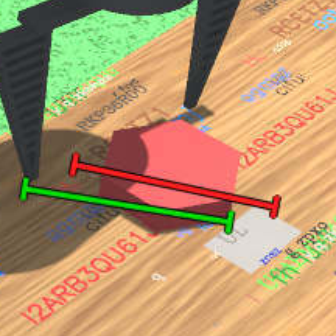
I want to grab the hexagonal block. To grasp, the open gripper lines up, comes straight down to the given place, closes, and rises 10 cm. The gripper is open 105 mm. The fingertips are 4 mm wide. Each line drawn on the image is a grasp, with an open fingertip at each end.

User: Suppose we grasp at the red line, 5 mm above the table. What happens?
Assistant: It's held firmly, and lifts cleanly.
